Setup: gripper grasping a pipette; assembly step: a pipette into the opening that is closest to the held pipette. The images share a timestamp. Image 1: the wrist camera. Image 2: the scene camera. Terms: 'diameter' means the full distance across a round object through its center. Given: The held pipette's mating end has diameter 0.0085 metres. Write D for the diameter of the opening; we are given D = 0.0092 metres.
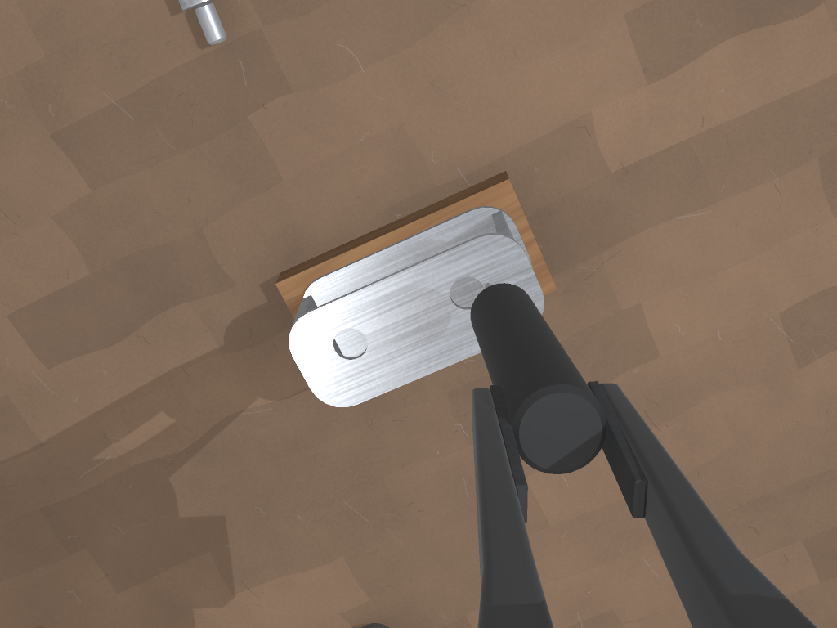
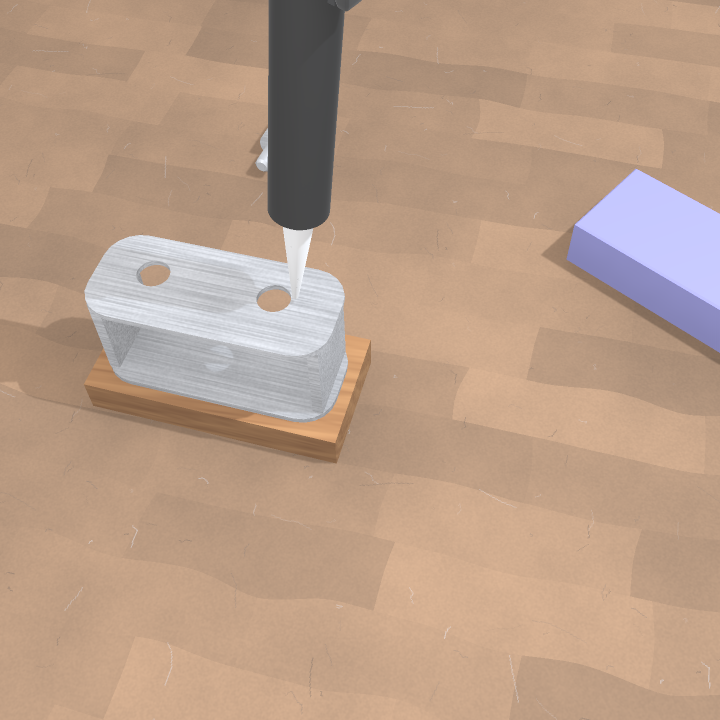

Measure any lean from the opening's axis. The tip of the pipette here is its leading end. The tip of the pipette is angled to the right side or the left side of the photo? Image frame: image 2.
It is angled to the left side.
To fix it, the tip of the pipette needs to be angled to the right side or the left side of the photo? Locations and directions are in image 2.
It needs to be angled to the right side.
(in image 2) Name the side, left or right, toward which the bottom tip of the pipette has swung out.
left
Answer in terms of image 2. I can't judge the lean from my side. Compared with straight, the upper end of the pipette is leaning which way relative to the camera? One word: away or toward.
away
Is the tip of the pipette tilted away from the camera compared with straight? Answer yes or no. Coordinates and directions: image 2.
no
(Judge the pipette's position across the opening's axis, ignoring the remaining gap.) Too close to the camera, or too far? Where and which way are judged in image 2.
Too close.
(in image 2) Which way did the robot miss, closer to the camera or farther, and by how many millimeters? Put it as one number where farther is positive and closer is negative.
-2.2 mm
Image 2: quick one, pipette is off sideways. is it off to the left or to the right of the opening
to the right
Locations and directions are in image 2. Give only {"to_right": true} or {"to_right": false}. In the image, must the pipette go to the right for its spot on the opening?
{"to_right": false}
